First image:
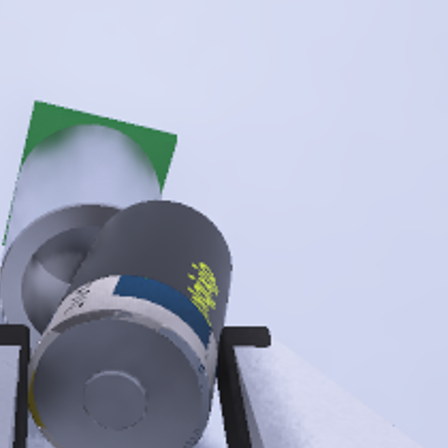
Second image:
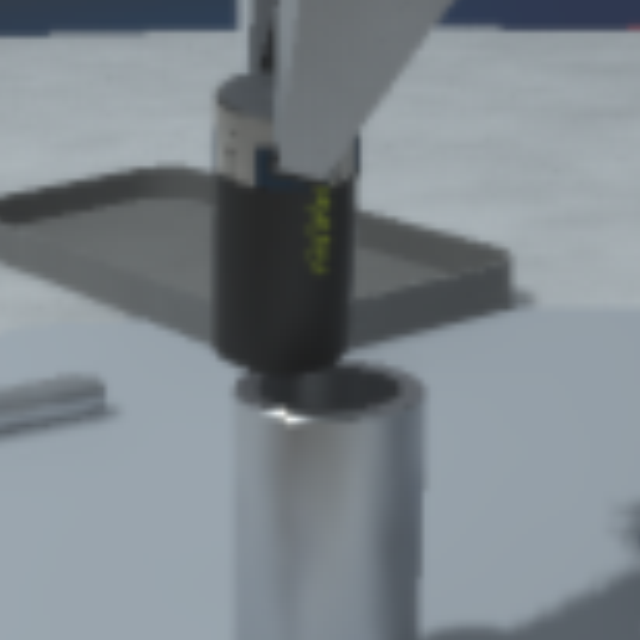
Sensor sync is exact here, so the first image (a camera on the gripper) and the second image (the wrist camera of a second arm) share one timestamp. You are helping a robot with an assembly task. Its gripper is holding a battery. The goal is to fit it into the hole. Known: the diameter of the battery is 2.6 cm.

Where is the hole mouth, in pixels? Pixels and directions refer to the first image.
[90, 291]

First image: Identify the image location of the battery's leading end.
[160, 267]

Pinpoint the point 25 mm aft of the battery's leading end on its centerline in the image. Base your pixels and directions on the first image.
[141, 323]

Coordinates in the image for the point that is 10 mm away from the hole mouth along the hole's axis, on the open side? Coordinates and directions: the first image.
[91, 313]

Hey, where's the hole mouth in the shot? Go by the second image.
[329, 387]

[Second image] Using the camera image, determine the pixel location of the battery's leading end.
[280, 343]

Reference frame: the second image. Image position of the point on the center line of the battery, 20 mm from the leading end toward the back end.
[283, 247]

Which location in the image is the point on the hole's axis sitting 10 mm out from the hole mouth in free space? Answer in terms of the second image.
[330, 335]

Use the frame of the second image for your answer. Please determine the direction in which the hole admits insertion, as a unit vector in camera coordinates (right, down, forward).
[0.00, 0.91, 0.41]

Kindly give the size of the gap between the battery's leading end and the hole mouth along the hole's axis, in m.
0.005

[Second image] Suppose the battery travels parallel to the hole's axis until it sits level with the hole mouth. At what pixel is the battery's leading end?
[280, 368]

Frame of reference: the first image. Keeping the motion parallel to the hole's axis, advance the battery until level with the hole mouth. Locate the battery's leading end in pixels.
[158, 258]

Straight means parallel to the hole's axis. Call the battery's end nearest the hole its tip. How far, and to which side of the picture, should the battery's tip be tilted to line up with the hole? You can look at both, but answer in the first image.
11° to the left

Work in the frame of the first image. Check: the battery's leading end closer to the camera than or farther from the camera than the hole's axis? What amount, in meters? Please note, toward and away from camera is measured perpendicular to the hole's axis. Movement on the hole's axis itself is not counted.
0.005 m closer

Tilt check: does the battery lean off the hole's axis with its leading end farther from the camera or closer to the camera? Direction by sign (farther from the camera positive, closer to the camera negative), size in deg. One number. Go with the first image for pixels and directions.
2

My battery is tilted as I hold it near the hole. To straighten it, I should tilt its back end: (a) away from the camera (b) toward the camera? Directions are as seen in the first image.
a

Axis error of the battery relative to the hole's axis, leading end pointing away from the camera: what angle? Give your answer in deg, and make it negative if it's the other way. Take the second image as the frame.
11

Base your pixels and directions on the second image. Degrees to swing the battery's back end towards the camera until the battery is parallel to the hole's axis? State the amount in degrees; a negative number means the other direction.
-11
